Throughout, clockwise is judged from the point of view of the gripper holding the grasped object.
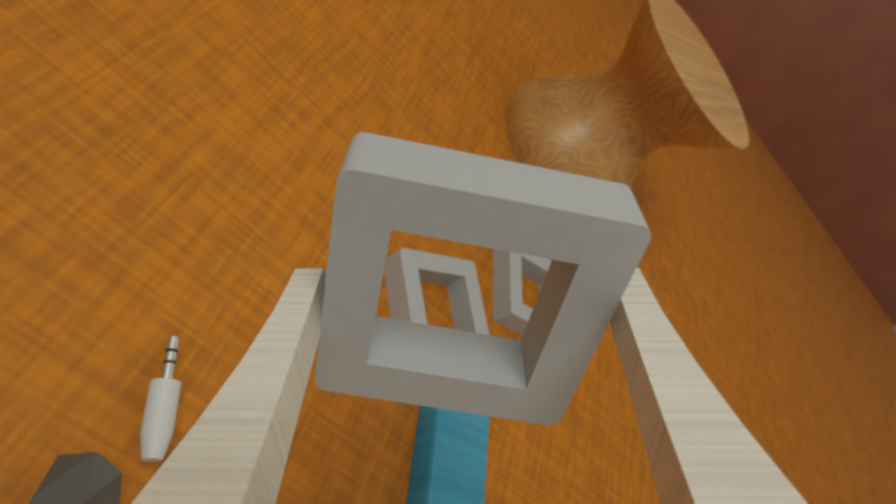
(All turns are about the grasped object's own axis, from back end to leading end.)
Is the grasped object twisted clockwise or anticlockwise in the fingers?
Clockwise
